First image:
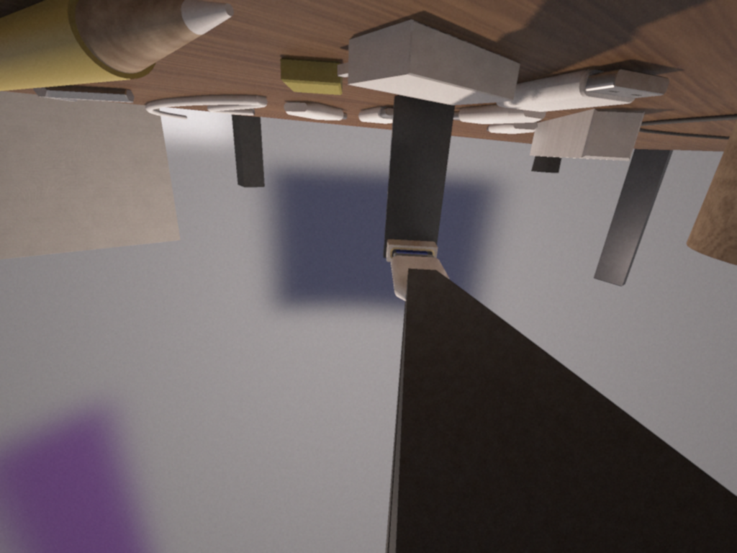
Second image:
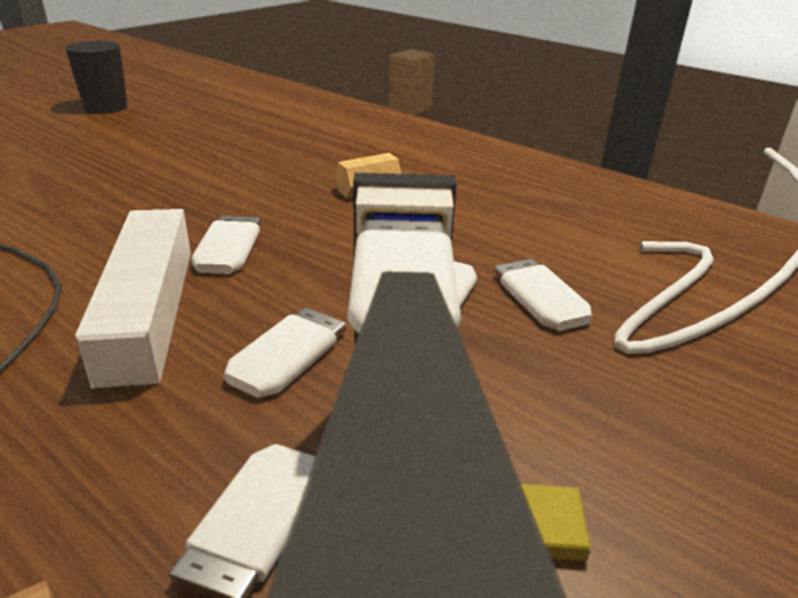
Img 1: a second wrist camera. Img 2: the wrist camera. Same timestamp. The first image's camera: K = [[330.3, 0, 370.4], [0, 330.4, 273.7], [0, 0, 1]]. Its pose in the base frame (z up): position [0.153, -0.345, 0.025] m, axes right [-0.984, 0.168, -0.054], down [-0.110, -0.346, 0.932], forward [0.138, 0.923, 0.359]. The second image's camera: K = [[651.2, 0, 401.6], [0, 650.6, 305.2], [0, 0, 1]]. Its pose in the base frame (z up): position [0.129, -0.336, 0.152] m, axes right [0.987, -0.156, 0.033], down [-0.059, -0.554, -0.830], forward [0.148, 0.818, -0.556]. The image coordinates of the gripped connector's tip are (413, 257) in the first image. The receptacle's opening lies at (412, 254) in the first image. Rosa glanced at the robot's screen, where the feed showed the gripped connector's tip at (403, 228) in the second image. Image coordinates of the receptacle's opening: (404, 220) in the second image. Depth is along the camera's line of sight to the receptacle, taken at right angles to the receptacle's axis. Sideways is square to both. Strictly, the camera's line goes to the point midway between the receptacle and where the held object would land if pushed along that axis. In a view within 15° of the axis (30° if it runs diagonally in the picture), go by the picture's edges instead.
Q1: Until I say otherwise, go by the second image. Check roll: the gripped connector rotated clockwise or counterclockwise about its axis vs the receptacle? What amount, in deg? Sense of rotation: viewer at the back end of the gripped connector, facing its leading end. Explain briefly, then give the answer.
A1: Across its leading end, its midline runs from (364, 226) to (443, 229)
Matched to the receptacle, that would run from (364, 226) to (443, 229)
So it's rolled about 0°
=> 0 deg
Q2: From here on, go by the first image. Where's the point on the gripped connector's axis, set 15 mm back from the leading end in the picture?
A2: (417, 268)
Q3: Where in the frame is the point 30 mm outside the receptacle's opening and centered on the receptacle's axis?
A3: (419, 275)
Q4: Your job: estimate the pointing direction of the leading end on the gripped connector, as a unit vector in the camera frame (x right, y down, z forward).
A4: [0.01, -0.36, 0.93]
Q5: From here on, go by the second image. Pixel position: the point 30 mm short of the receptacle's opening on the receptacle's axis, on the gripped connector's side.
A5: (404, 279)
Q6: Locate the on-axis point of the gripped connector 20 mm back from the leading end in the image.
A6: (404, 267)
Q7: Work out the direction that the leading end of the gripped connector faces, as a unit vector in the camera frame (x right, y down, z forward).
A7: [0.00, -0.55, 0.83]
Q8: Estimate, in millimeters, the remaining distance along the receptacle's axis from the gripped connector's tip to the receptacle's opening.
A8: 4.7 mm
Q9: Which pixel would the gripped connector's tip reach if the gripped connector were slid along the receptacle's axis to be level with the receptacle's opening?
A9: (403, 220)
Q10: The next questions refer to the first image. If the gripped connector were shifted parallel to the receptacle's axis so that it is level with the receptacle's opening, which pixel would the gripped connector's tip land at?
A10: (412, 254)
